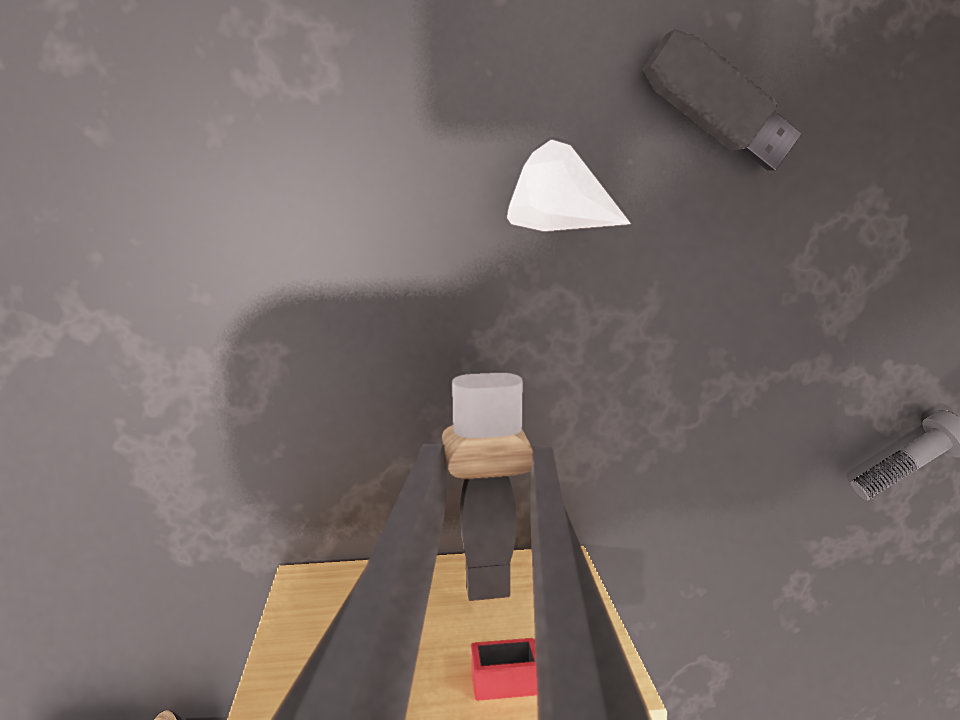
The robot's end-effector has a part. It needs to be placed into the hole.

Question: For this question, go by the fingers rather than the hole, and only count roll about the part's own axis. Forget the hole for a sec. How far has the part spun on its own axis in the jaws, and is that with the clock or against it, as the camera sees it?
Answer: 11 degrees against the clock
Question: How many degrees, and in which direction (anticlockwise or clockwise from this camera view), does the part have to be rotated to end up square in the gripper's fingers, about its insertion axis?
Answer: 11°, clockwise
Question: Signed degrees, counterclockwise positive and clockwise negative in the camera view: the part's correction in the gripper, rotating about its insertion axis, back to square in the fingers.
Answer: -11°
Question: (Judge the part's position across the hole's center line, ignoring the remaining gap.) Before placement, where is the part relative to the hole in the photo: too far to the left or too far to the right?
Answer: It's too far to the left.
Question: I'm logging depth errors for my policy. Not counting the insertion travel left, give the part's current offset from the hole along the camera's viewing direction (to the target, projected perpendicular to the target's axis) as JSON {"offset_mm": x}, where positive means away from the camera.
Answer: {"offset_mm": 20.0}
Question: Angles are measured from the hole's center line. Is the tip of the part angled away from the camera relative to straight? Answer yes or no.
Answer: yes
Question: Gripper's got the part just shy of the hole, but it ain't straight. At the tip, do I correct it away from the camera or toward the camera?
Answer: Toward
